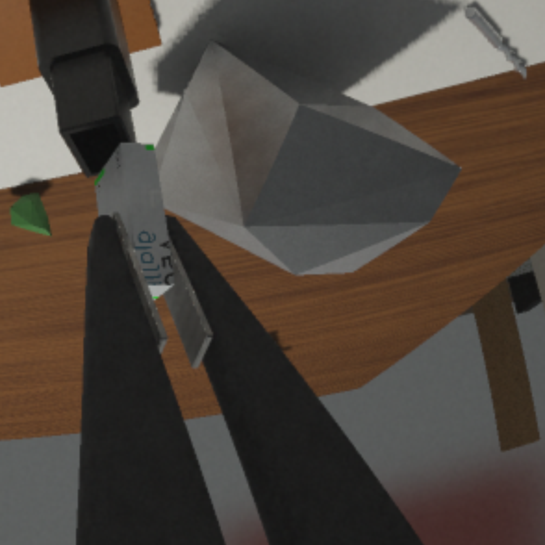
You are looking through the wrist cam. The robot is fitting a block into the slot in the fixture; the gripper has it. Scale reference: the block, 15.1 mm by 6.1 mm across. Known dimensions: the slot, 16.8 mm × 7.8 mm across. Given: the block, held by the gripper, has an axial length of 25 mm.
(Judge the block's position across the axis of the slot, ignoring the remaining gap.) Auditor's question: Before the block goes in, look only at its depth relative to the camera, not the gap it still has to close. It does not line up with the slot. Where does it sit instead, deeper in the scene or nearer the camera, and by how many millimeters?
Deeper in the scene, 3.4 mm

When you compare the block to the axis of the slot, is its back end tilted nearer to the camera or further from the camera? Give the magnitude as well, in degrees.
Further, 1°

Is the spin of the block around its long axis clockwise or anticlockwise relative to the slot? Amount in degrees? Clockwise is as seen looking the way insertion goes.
Clockwise, 30°

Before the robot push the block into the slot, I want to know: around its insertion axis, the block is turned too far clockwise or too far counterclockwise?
Too far clockwise

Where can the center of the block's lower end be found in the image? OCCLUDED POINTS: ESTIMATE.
[122, 162]

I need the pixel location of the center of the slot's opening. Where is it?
[102, 150]

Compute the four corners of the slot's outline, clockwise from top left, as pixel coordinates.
[68, 134], [113, 123], [132, 164], [91, 174]

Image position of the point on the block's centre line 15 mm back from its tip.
[133, 242]

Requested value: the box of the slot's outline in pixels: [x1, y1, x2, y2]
[68, 123, 132, 174]

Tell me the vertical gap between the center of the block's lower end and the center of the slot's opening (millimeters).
1.3 mm

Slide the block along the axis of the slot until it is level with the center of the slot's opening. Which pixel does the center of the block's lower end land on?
[121, 155]

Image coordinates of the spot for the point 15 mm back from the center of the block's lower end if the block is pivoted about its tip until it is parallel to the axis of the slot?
[135, 241]
